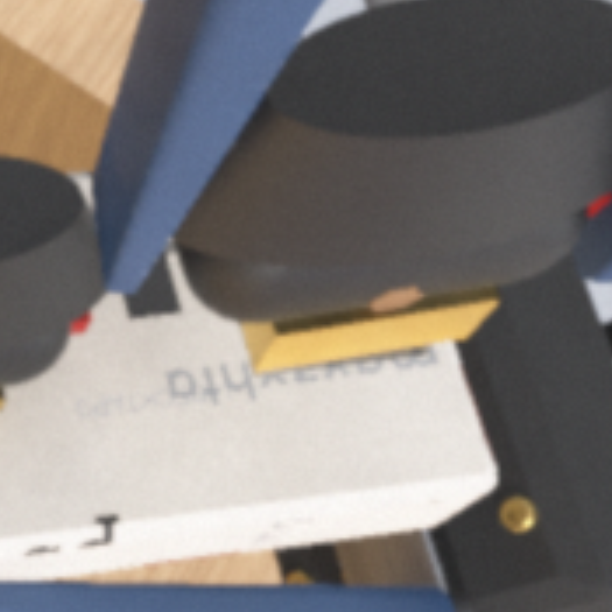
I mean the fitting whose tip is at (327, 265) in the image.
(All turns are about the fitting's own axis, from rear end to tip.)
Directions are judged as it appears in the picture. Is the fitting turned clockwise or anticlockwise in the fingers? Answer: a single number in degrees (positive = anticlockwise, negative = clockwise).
6.2
